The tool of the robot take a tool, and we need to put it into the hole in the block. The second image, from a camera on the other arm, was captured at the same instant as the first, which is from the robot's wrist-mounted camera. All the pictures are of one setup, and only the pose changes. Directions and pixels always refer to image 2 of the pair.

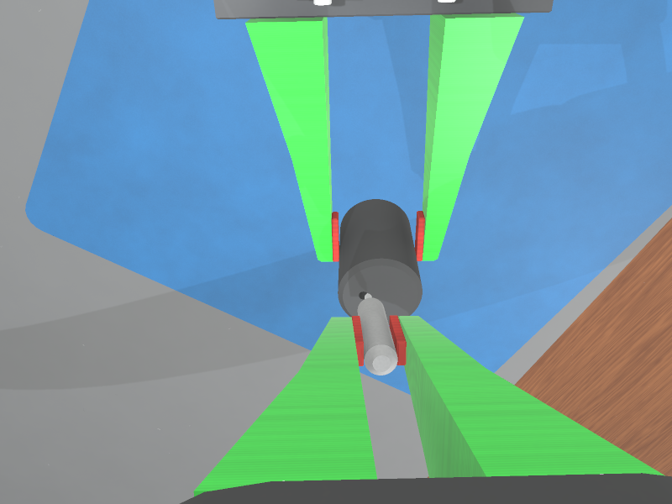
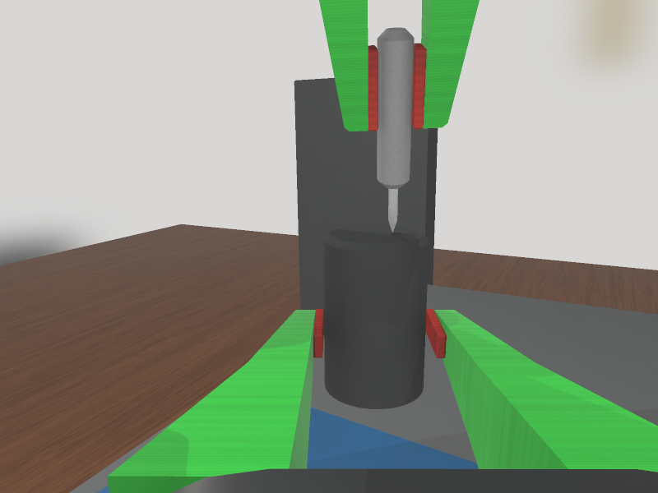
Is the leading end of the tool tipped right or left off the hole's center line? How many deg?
Right, 0.3°

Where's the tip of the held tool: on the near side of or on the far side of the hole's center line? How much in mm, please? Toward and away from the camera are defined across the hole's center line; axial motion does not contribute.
Near side, 2 mm

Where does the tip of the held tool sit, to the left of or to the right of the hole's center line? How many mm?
Left, 1 mm

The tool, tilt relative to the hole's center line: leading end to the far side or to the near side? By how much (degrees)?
Far side, 17.9°

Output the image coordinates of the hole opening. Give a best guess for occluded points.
(396,233)

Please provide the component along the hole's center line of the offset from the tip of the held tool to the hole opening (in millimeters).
1 mm

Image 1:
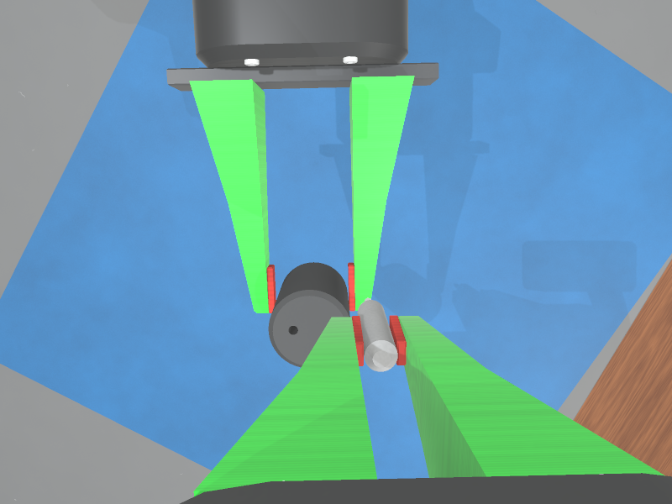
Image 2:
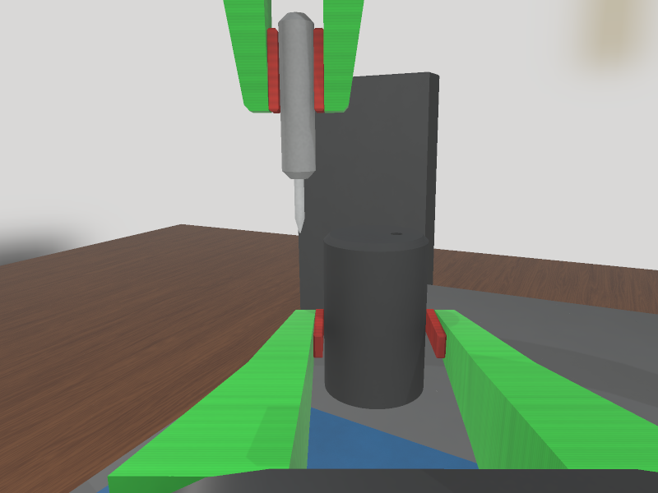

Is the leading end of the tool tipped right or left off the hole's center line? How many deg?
0.0°

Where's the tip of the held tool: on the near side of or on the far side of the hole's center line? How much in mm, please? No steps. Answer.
Near side, 13 mm

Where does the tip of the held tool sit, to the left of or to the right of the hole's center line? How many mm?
Left, 26 mm

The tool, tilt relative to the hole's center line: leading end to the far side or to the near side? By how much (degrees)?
0.0°

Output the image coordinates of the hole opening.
(396,233)

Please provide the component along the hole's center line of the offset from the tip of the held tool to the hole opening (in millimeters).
3 mm

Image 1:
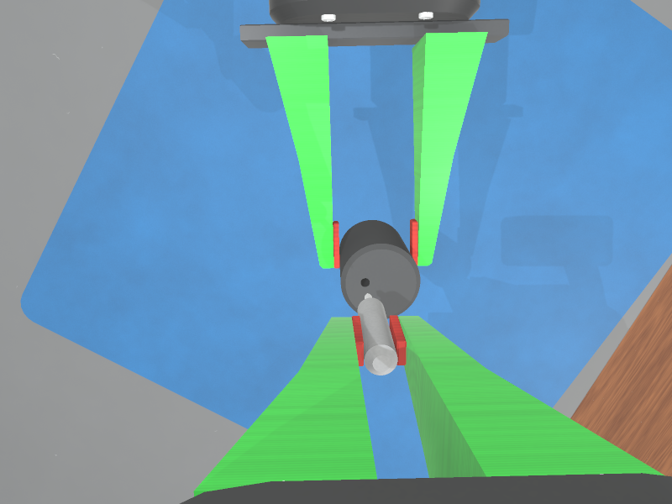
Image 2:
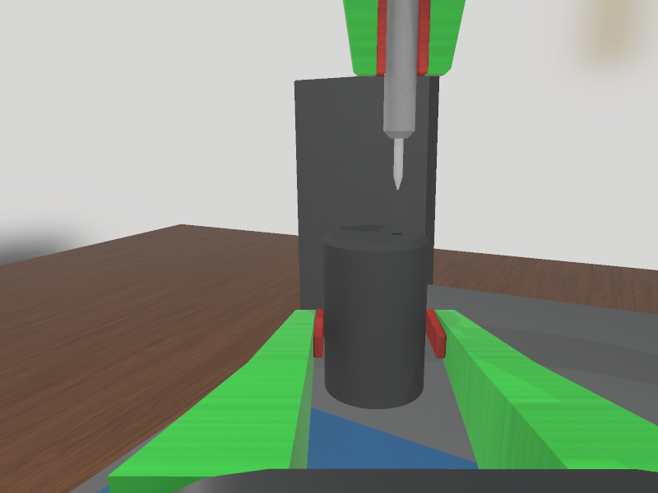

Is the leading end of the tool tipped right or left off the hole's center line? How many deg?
0.0°

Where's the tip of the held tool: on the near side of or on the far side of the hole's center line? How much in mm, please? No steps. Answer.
0 mm

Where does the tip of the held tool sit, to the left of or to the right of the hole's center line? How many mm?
0 mm

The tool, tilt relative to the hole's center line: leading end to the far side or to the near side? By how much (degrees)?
0.0°

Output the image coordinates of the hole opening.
(396,233)

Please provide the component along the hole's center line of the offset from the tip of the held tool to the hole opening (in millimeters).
13 mm

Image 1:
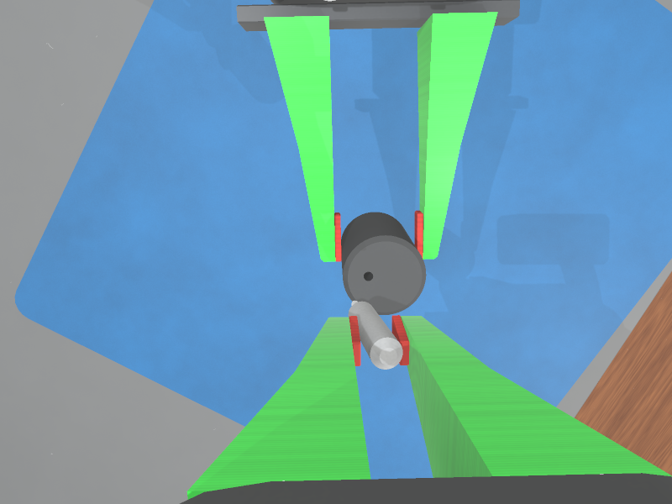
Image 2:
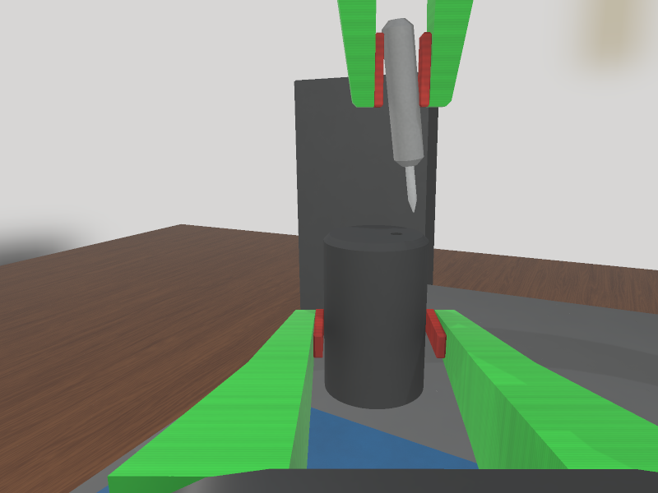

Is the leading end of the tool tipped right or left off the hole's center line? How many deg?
Right, 6.5°

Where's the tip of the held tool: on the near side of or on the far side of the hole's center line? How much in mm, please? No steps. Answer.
Far side, 8 mm

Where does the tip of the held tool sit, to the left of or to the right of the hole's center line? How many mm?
Right, 5 mm

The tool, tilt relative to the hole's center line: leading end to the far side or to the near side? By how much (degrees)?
Far side, 6.0°

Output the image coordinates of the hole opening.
(396,233)

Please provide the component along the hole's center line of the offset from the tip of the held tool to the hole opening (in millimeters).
5 mm

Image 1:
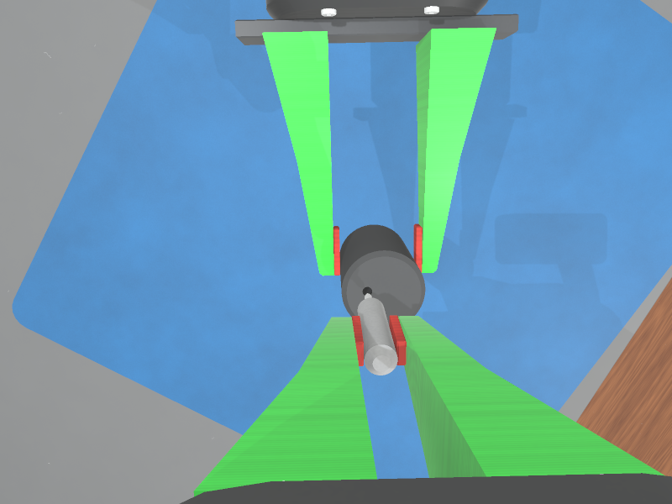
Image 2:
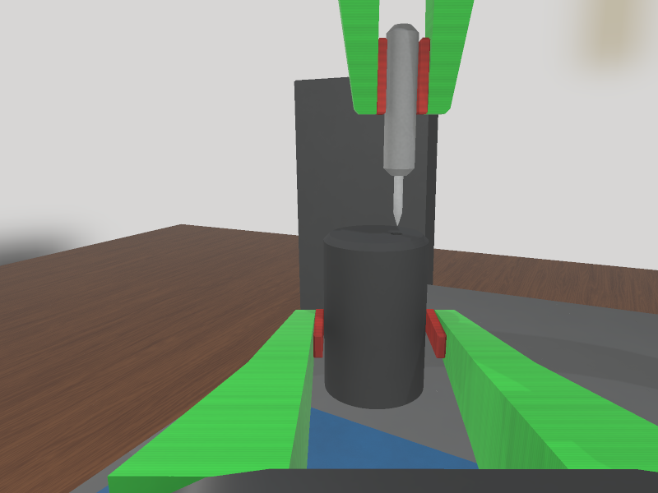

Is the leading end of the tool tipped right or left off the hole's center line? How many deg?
Left, 0.2°

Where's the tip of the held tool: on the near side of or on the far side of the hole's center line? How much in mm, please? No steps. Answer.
0 mm

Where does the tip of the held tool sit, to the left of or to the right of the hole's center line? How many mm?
0 mm

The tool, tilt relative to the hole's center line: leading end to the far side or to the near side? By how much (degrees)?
0.0°

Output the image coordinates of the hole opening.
(396,233)

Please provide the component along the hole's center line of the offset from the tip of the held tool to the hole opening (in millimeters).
3 mm

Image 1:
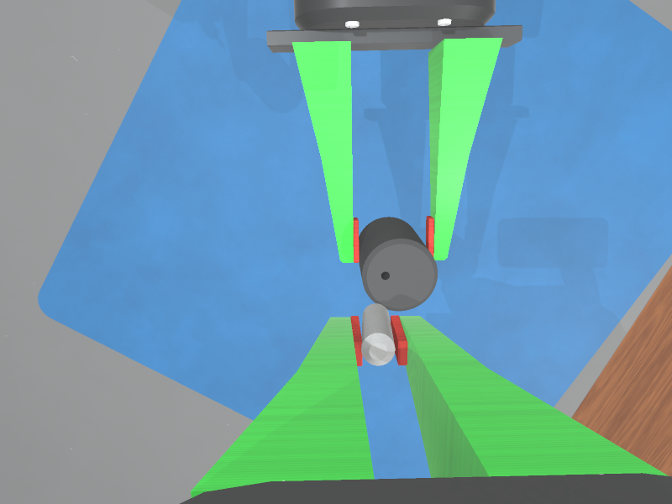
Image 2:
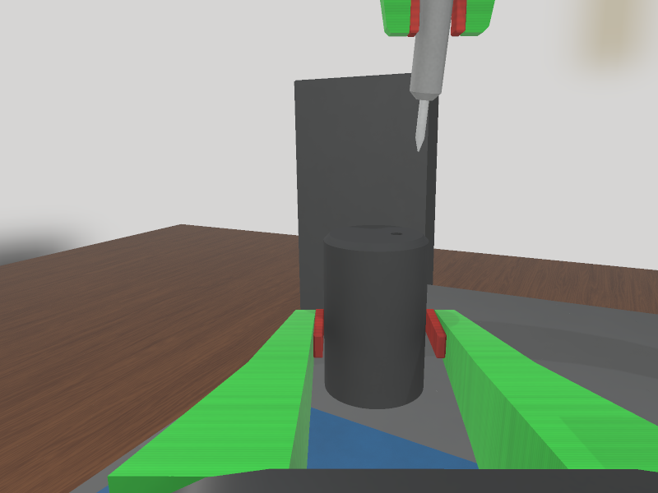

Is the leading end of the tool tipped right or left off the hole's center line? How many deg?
Left, 4.8°

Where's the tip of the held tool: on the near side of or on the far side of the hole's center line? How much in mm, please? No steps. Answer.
Far side, 4 mm

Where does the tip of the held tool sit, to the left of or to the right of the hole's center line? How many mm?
Right, 5 mm

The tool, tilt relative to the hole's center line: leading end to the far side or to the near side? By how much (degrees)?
Far side, 7.6°

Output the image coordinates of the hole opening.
(396,233)

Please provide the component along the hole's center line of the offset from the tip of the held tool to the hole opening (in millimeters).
23 mm
